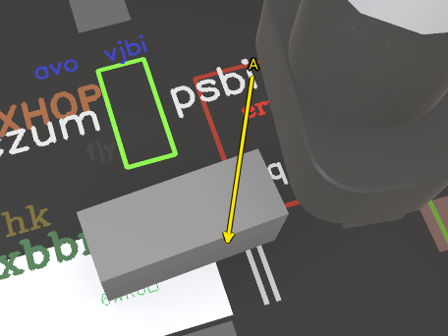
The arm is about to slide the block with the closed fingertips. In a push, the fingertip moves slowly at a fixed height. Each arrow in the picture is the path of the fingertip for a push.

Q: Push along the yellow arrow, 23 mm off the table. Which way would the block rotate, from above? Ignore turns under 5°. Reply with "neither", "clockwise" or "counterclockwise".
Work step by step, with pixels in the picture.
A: The push goes from (252, 77) to (227, 241).
In the picture, it goes mostly down.
The center of mass is at (181, 226).
The push's line passes right of the center of mass.
Pushing down, right of the center of mass, turns it clockwise.
Answer: clockwise
